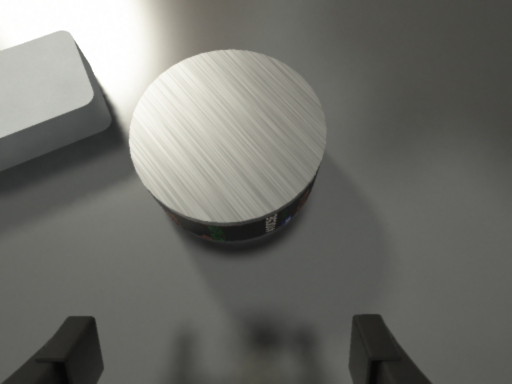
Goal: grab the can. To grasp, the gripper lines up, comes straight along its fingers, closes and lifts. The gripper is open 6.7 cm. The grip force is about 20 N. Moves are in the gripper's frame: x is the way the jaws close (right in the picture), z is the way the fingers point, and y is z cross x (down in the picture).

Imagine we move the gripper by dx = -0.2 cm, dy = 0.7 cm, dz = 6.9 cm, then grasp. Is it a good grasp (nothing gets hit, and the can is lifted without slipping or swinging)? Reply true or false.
false

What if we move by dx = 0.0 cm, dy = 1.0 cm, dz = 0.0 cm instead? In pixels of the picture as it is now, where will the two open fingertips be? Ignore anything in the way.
[105, 371] and [347, 370]
